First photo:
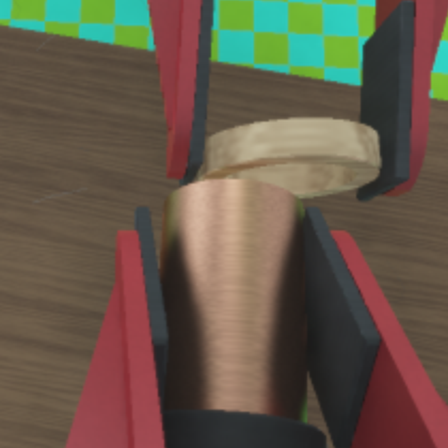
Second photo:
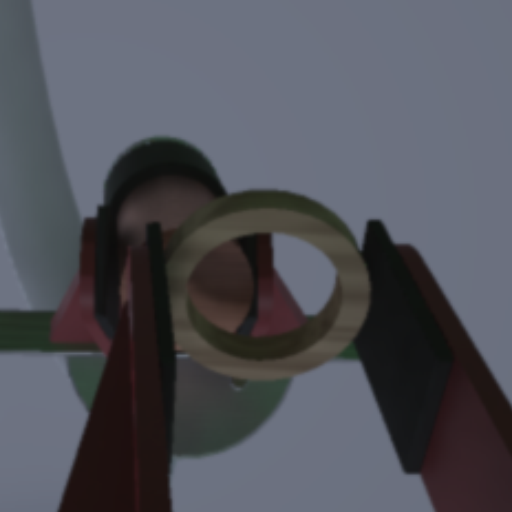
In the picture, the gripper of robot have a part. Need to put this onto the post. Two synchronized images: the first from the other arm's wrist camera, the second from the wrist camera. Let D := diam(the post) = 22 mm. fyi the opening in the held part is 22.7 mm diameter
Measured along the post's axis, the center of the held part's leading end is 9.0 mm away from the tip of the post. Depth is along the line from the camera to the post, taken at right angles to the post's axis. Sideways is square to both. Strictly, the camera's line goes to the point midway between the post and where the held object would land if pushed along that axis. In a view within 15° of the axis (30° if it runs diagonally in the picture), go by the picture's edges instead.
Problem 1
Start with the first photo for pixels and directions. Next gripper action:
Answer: Tilt the part's tail end 3° right and 13° away from the camera, pivoting on its leading end. Shift the part 8.8 mm left and 7.6 mm towards the camera. Then guide it straight on.
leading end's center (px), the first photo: (286, 180)
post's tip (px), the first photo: (232, 209)
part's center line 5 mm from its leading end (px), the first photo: (284, 152)
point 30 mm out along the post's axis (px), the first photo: (235, 55)
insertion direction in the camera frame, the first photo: [-0.10, 0.91, -0.40]
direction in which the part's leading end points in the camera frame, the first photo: [0.01, 0.98, -0.21]
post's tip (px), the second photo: (186, 290)
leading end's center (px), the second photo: (259, 276)
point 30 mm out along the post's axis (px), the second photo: (209, 376)
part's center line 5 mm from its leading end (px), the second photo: (262, 295)
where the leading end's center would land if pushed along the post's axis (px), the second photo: (249, 256)
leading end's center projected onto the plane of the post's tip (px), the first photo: (287, 229)
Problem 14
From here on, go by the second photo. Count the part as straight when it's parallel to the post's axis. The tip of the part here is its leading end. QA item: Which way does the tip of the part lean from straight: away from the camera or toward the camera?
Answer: The tip leans 9° toward the camera.
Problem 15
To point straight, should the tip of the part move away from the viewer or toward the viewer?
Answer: away
